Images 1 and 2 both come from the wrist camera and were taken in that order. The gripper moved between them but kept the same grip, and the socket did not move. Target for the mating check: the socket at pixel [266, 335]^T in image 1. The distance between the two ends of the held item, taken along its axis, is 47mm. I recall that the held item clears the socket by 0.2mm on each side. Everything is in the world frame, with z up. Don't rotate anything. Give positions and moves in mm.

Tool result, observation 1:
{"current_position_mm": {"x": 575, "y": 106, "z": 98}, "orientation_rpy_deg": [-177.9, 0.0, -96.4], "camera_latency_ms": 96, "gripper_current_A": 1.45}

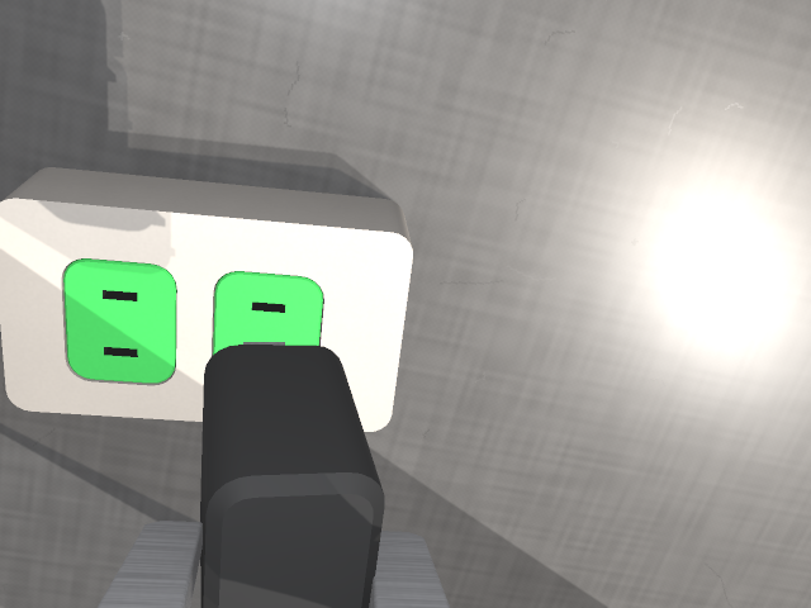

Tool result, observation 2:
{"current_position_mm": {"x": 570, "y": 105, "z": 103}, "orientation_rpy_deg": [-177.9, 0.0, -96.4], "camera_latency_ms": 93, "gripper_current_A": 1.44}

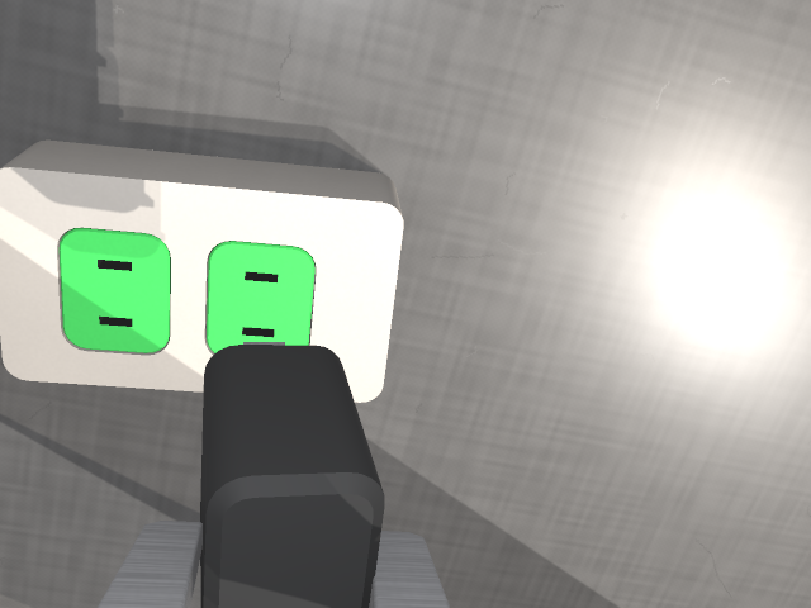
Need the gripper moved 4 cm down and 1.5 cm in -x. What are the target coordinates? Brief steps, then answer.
Now at {"x": 570, "y": 105, "z": 103}
Move by {"x": -15, "y": 0, "z": -40}
x: 570 - 15 = 555
y: 105 + 0 = 105
z: 103 - 40 = 63
Final answer: {"x": 555, "y": 105, "z": 63}
